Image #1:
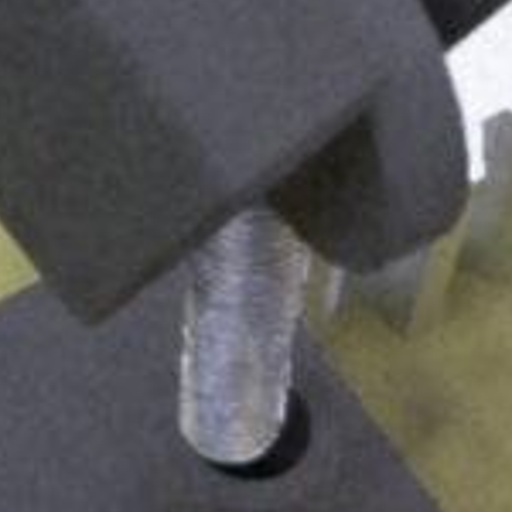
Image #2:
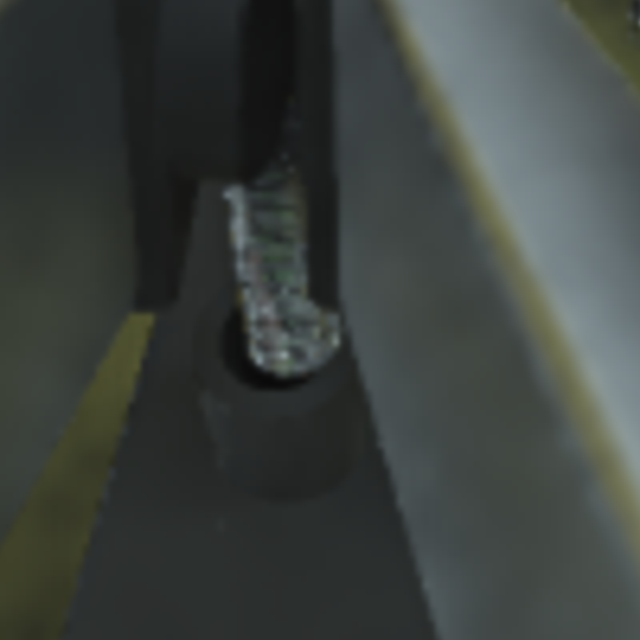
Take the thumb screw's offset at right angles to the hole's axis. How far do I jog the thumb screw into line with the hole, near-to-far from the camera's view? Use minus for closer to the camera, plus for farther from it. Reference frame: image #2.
+1 mm
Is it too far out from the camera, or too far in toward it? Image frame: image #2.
Too far in toward the camera, 1 mm.
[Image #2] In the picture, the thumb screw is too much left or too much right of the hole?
Too much right
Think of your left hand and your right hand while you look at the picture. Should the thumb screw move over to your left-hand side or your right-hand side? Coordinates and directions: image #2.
It should move over to the left-hand side.
